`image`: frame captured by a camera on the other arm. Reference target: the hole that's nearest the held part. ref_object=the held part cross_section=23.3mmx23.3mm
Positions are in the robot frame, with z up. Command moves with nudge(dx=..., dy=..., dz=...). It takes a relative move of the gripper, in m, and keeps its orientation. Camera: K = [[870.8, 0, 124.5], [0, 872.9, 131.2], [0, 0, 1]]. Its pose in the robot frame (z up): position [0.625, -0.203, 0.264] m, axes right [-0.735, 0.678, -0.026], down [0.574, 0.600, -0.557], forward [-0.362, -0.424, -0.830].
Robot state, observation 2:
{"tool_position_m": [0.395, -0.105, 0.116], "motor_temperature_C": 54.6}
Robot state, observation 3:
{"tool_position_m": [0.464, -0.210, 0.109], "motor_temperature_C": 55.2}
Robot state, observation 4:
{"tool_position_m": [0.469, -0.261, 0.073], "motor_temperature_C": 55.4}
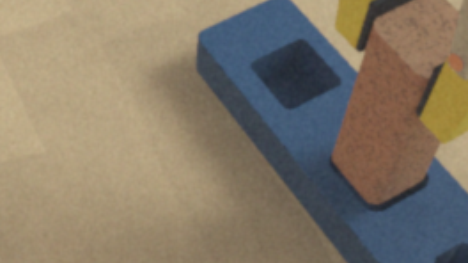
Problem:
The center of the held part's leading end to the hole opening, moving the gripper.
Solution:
nudge(dx=-0.001, dy=0.000, dz=-0.004)

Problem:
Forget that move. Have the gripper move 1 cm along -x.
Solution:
nudge(dx=-0.010, dy=0.000, dz=0.000)

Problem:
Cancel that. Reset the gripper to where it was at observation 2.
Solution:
nudge(dx=-0.074, dy=0.156, dz=0.043)

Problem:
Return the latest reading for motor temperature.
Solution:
55.4 C
